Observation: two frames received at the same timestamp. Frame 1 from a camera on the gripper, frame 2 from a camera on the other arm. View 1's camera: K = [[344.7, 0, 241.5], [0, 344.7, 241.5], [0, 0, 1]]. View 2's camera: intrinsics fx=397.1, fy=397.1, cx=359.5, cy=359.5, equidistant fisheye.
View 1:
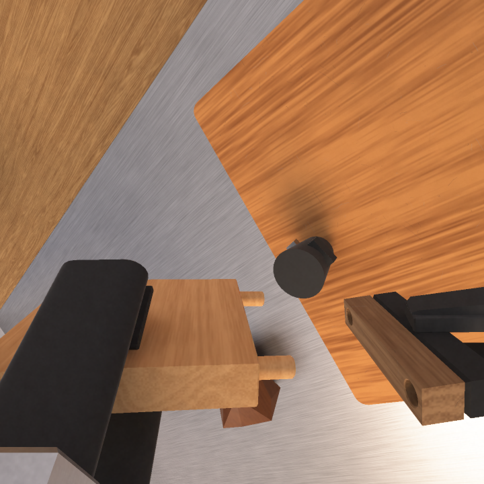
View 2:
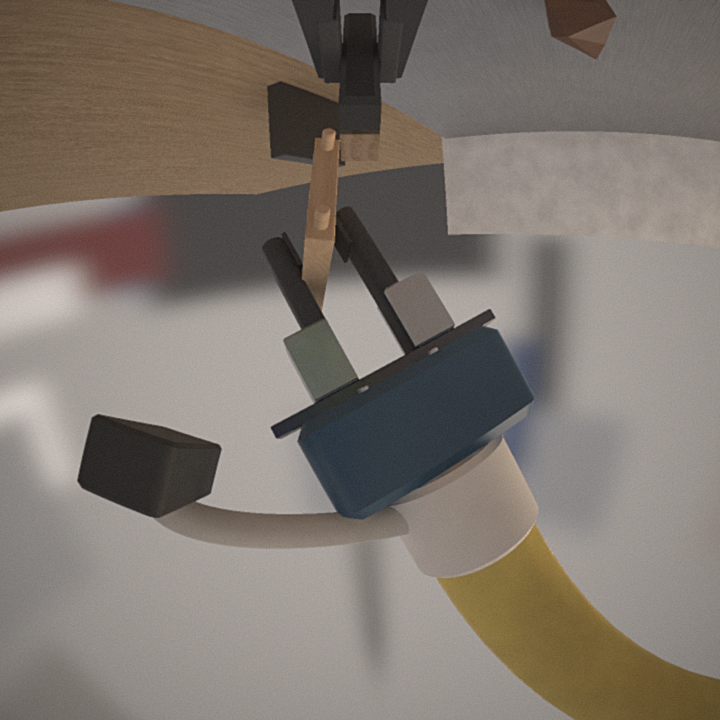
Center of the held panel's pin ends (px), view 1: x=275, y=325
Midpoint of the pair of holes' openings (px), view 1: x=373, y=347
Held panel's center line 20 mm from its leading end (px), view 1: x=214, y=327
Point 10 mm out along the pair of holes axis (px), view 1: x=345, y=351
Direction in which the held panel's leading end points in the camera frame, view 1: [0.99, 0.01, 0.11]
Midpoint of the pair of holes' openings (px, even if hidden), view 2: x=360, y=103
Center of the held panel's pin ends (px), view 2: x=326, y=166
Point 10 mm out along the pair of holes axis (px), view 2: x=360, y=124
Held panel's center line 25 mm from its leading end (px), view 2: x=321, y=204
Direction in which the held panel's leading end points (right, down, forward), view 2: [0.16, -0.32, -0.93]
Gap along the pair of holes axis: 32.6 mm
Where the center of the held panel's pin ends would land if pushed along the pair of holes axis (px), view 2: x=320, y=105
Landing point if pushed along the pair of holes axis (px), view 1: x=372, y=311
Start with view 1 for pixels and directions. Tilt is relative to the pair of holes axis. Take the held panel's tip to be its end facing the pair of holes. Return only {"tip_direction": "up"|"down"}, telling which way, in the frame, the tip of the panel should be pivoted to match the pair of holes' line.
{"tip_direction": "up"}
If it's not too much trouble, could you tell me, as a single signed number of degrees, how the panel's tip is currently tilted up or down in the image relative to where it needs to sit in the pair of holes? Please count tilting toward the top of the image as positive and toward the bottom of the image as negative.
-6°
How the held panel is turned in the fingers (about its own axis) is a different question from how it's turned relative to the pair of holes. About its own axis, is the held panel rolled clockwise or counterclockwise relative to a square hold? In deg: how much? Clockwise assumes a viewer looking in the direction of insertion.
30° counterclockwise
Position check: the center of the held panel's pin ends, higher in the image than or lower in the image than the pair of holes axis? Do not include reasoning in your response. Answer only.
Higher
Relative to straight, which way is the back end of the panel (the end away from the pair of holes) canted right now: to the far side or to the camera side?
Camera side
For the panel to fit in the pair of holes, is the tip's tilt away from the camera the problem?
Yes
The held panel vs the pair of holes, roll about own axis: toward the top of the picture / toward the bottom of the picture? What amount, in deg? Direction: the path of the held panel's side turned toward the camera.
1° up
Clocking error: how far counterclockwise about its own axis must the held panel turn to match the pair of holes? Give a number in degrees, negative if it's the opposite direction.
-1
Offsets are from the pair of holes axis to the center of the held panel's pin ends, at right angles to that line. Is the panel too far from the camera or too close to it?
Too close to the camera, by 7.5 mm.
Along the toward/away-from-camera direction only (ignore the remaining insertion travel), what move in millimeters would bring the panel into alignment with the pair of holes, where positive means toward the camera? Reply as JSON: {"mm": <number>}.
{"mm": -7.5}
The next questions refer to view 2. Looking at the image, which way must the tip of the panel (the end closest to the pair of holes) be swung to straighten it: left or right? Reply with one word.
left
